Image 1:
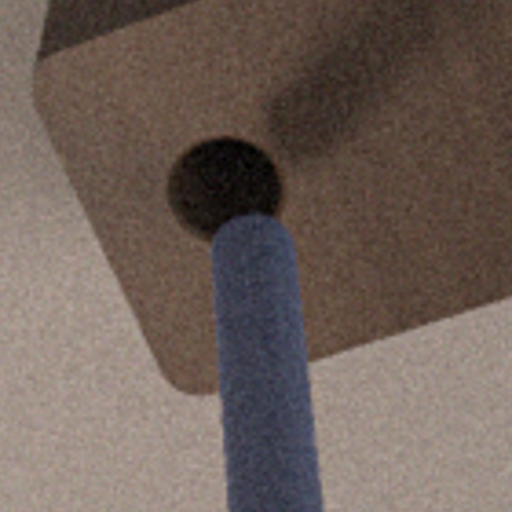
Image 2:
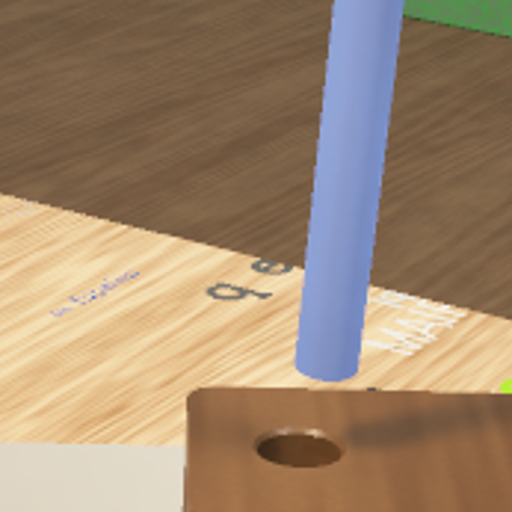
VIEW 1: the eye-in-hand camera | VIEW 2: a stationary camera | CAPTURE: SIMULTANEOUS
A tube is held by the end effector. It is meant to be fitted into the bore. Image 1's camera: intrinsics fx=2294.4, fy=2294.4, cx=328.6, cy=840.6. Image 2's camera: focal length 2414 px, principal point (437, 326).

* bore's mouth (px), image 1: (226, 191)
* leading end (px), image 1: (253, 251)
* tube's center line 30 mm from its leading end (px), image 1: (273, 484)
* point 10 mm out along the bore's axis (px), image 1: (222, 249)
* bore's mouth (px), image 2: (299, 447)
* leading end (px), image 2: (326, 366)
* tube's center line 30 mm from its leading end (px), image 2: (357, 102)
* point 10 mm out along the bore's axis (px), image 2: (304, 361)
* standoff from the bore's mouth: 10.0 mm
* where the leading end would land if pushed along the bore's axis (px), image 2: (321, 451)
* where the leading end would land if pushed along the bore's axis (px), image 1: (255, 193)
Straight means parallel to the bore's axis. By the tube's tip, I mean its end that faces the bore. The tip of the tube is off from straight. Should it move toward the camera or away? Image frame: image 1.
away
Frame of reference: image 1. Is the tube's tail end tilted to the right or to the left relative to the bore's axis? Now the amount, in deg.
right, 4.4°
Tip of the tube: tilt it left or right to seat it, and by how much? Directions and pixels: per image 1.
Right by 4.4°
